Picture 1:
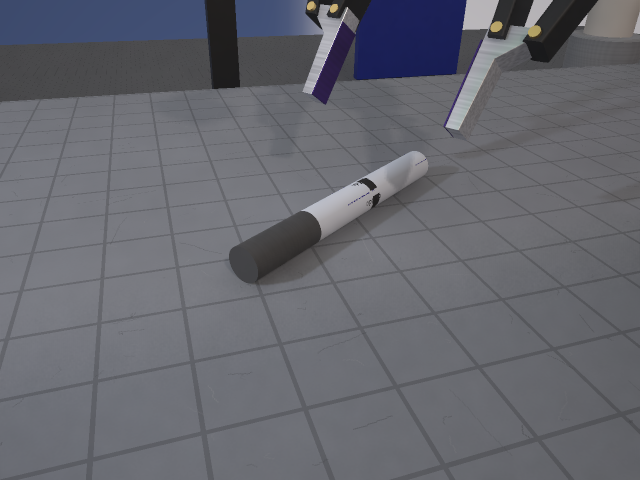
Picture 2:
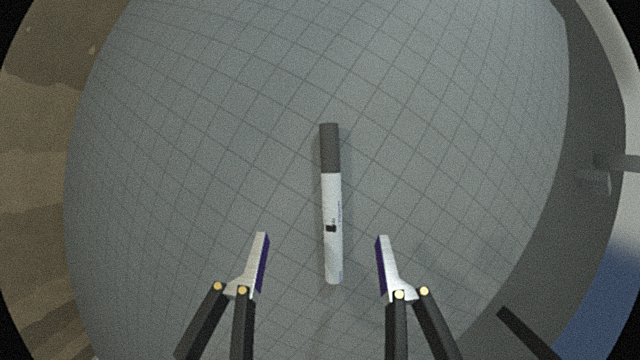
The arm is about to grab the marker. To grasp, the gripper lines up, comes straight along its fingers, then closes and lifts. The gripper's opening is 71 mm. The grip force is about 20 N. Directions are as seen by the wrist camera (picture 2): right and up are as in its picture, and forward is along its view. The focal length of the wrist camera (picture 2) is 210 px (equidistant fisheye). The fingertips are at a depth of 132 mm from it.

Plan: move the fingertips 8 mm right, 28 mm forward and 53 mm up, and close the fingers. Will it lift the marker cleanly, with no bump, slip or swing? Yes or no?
No

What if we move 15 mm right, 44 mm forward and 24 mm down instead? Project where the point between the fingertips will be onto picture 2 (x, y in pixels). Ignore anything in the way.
(339, 251)

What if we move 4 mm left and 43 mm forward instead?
(316, 226)
